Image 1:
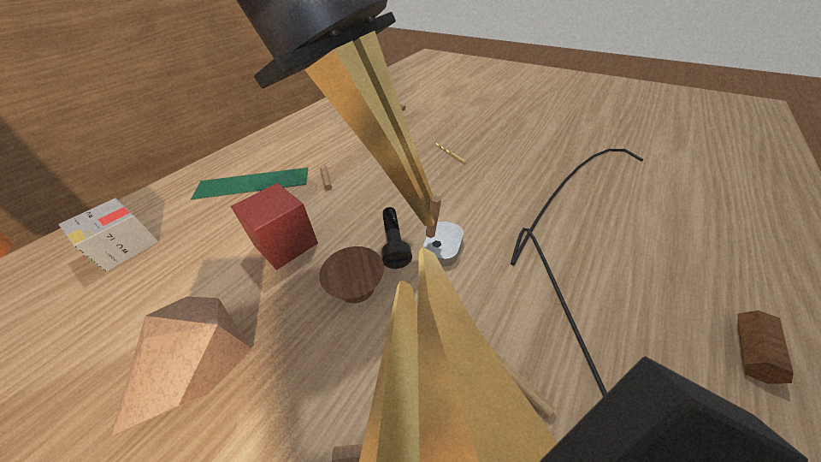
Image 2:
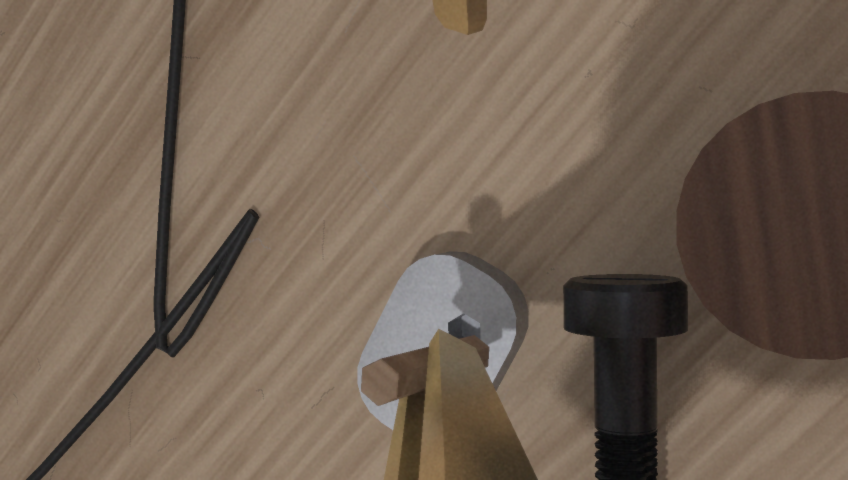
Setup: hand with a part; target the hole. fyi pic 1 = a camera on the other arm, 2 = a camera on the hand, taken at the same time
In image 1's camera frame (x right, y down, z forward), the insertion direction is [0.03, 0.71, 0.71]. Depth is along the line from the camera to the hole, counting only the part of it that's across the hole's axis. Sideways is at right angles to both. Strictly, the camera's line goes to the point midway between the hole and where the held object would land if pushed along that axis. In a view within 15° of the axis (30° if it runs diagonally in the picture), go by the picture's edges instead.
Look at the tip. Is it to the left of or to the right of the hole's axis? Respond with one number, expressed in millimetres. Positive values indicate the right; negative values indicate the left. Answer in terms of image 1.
-5.3

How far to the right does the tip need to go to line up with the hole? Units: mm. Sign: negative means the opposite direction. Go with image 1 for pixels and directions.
+5.3

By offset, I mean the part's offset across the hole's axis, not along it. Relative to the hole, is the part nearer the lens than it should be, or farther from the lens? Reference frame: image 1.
Farther

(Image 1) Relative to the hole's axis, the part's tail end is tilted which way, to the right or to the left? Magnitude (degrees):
5.8 degrees right

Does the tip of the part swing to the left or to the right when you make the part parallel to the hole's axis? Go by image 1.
right

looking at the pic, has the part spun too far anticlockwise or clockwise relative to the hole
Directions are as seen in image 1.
clockwise

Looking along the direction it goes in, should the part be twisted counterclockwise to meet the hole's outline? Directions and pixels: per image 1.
Yes.

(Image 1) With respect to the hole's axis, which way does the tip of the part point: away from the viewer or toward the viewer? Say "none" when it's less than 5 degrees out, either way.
none
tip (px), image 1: [430, 234]
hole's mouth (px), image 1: [436, 243]
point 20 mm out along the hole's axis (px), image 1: [437, 225]
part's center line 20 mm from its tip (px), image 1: [433, 216]
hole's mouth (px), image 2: [464, 332]
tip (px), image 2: [473, 354]
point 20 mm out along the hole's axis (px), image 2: [428, 349]
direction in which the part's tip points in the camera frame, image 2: [0.45, -0.01, 0.89]
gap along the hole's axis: 8.8 mm
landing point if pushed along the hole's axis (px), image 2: [487, 346]
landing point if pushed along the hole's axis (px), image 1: [430, 242]

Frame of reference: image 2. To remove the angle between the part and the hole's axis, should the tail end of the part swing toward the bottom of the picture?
yes

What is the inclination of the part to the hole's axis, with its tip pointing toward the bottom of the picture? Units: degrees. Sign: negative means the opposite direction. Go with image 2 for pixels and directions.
+5.0
